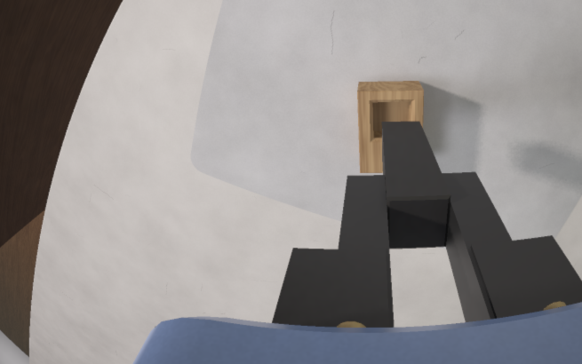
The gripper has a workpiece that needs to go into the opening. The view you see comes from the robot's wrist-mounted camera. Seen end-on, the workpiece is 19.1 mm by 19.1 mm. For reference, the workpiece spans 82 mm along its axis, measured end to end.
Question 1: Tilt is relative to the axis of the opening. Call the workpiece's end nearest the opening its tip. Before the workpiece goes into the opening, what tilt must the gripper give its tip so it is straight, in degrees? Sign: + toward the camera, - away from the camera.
+4°
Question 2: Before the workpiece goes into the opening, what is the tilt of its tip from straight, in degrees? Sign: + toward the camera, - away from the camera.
-4°
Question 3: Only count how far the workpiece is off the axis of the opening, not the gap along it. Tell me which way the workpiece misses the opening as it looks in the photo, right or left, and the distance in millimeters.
Right, 2.7 millimeters
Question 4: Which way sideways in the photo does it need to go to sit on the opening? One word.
left
